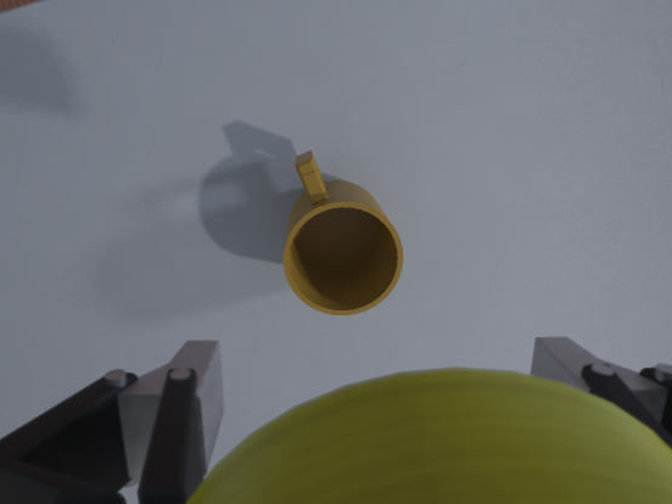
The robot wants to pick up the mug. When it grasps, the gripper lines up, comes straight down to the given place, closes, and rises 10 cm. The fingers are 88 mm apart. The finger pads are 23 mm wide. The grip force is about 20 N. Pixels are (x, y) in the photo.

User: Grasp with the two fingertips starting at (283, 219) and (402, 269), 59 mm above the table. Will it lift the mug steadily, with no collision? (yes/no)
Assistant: yes
